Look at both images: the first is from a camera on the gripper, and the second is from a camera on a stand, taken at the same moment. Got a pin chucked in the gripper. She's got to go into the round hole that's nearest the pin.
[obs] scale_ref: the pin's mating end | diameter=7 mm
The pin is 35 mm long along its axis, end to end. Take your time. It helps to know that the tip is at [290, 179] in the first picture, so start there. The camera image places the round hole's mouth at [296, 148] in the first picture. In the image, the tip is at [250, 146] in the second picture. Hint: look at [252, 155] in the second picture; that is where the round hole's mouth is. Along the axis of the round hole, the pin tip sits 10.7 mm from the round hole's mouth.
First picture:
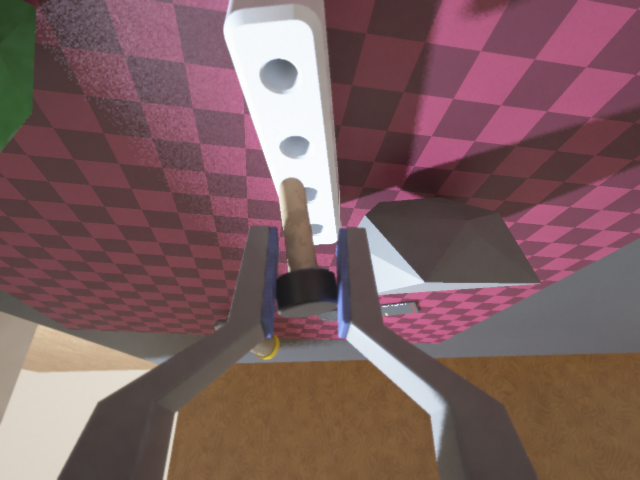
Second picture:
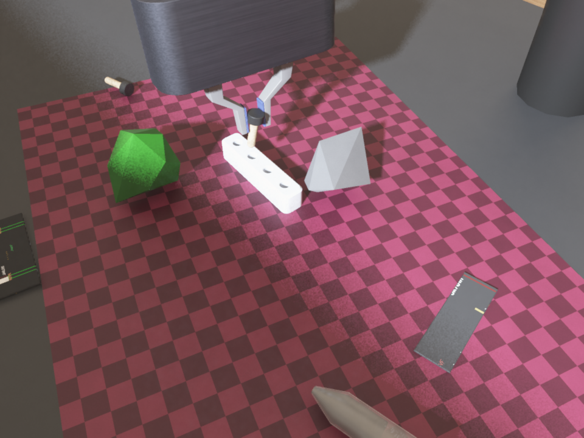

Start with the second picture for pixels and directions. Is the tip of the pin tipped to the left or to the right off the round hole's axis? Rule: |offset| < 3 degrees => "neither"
Left
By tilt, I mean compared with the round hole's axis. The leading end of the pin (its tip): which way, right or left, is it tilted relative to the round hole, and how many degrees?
Left, 10.5°
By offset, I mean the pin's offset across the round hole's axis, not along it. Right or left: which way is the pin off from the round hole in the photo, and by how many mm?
Left, 1.1 mm
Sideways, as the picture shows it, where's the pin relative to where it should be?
Too far left
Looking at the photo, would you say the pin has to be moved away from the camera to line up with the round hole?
Yes
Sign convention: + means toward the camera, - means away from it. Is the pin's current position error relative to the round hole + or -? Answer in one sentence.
The error is +.
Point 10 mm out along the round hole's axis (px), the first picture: [295, 176]
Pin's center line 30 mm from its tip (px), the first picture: [306, 288]
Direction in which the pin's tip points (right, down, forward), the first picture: [-0.16, -0.91, 0.39]
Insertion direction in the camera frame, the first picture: [0.00, -0.88, 0.48]
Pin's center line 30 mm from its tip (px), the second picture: [255, 118]
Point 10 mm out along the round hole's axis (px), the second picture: [251, 146]
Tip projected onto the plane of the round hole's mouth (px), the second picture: [251, 156]
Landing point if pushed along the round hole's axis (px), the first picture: [291, 148]
